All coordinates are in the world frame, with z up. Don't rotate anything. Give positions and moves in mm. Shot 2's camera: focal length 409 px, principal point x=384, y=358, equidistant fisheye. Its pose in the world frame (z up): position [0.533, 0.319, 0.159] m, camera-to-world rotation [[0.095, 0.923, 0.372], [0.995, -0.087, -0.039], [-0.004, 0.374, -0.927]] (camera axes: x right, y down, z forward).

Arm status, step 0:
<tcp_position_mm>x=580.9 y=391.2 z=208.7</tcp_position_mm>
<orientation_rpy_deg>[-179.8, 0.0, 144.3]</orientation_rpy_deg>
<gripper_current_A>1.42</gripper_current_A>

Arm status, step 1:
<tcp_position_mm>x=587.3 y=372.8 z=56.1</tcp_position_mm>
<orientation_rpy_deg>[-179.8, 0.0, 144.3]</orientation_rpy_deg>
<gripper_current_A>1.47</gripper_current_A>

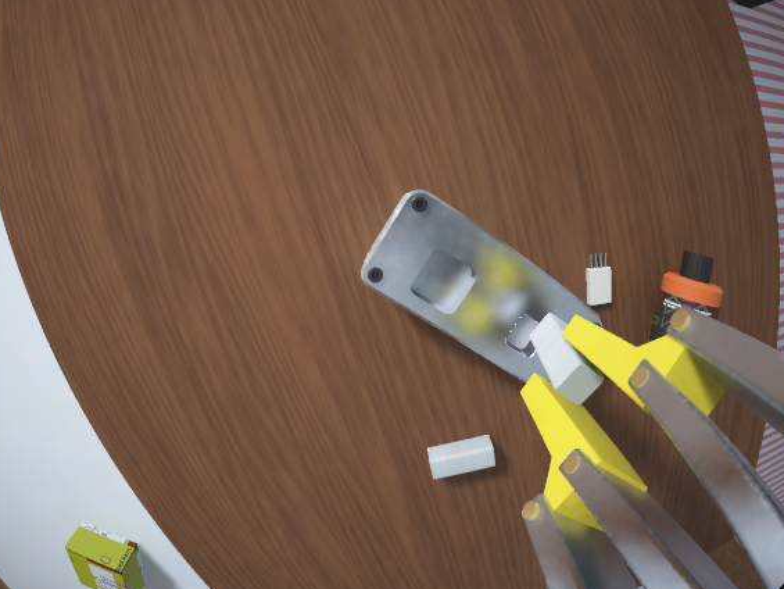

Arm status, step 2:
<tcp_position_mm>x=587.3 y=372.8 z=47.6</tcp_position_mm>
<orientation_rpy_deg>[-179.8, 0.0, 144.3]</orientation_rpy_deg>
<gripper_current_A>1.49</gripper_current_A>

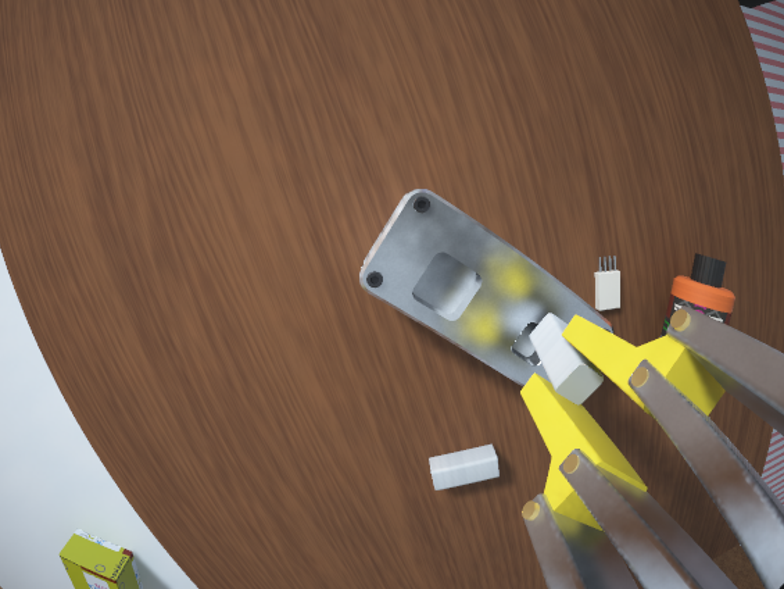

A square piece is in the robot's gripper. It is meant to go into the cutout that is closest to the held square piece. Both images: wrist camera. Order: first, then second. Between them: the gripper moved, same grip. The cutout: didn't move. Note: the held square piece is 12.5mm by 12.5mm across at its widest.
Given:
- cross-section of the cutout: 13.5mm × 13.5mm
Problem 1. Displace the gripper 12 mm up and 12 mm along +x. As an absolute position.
x=599.3 y=372.8 z=59.6
